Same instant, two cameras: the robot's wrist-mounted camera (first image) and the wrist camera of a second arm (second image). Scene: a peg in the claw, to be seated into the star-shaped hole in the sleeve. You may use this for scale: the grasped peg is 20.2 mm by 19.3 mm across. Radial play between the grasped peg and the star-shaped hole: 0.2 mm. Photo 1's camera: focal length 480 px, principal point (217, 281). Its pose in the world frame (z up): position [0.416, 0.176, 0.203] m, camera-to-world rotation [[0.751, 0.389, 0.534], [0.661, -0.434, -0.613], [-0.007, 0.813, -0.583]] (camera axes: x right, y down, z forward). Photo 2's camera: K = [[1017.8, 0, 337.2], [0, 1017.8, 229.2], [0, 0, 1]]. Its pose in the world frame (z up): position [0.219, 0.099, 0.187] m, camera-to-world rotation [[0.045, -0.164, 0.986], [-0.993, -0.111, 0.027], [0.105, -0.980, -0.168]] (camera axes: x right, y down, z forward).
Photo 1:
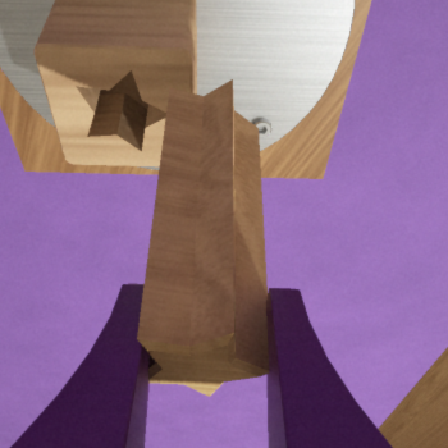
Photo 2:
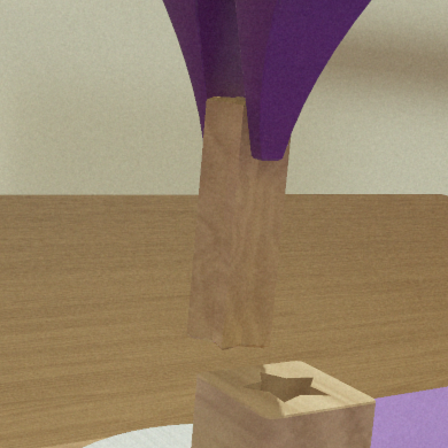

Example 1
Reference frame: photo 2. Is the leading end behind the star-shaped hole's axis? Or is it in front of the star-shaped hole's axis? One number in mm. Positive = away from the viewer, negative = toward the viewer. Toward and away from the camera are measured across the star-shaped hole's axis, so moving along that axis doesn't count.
+14.0
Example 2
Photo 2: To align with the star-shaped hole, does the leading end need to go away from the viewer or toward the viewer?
Toward
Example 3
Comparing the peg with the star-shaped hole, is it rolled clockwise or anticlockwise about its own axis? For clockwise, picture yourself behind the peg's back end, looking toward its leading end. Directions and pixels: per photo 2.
Clockwise
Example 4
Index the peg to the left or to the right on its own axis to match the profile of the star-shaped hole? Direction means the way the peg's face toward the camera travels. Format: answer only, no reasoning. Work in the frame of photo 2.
Right
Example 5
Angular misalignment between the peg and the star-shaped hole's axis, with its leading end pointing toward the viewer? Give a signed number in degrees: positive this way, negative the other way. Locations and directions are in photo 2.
-1
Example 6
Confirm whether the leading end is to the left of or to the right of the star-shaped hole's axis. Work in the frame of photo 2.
Left
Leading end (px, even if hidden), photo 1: (208, 118)
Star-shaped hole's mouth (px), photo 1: (121, 113)
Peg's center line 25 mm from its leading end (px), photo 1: (205, 203)
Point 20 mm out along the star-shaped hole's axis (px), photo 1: (109, 175)
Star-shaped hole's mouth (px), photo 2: (285, 386)
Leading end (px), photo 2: (230, 340)
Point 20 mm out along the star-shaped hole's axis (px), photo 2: (294, 302)
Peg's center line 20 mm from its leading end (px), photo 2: (238, 259)
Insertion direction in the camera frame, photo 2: [-0.11, 0.98, 0.17]
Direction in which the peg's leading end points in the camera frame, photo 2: [-0.11, 0.98, 0.18]
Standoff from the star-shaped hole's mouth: 5.7 mm
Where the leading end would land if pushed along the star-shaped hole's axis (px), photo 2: (228, 362)
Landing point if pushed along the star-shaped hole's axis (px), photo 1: (209, 102)
